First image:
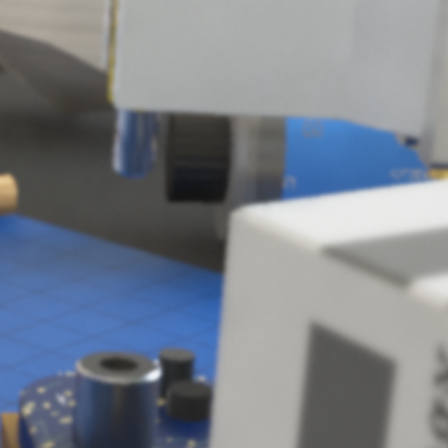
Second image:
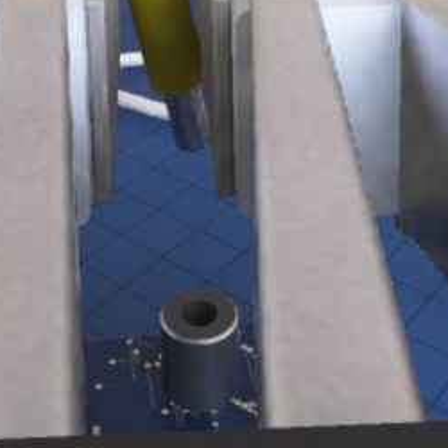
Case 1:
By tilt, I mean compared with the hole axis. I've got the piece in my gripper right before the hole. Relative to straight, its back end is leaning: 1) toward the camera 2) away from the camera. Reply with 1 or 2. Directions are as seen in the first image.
1
